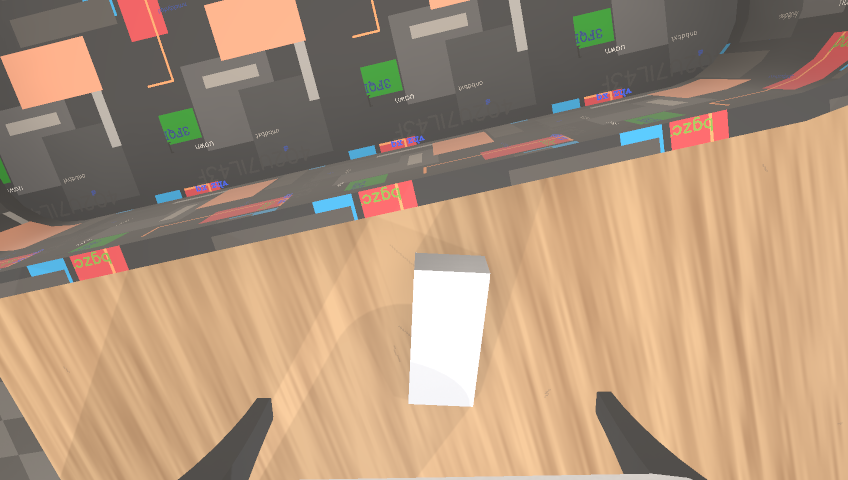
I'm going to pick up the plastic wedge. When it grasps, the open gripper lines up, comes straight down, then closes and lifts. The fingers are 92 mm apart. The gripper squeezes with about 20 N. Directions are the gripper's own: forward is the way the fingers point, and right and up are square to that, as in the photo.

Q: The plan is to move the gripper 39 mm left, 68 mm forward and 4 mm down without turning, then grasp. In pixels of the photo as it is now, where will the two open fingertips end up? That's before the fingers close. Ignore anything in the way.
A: (221, 320) and (448, 315)

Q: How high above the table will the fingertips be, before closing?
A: 4 mm

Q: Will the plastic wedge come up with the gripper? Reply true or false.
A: false

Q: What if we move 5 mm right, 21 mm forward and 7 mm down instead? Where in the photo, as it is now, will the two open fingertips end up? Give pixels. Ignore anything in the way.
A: (306, 389) and (590, 383)

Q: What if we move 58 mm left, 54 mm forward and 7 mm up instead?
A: (154, 311) and (398, 306)

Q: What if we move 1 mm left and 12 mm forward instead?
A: (277, 385) and (579, 379)
